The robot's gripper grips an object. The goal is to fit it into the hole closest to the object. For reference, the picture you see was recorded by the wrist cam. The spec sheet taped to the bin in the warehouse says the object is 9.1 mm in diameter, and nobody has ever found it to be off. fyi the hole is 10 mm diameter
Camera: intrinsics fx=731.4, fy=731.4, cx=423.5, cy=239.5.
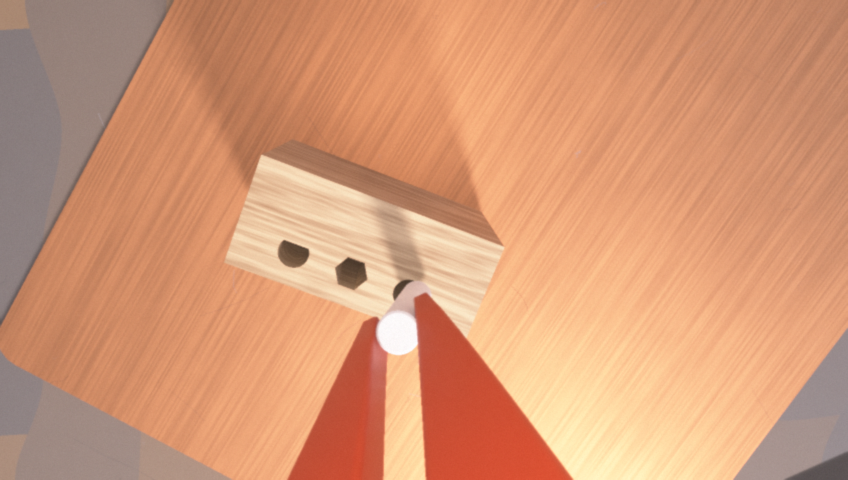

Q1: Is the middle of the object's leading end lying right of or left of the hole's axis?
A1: right
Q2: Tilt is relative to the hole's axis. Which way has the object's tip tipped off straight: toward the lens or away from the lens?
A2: Away from the lens, by 11°.
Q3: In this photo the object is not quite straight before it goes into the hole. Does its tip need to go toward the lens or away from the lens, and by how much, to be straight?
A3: Toward the lens, 11°
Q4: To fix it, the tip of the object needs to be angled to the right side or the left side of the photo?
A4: It needs to be angled to the left side.
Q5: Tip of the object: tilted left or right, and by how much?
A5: Right by 3°
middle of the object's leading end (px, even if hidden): [417, 295]
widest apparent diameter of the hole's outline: 31 px
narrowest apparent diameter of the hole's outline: 29 px
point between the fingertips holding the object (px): [400, 317]
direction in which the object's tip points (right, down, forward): [0.04, -0.02, 1.00]
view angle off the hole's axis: 16°
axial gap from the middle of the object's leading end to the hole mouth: 0.39 cm
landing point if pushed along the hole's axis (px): [416, 291]
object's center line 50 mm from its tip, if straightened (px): [421, 350]
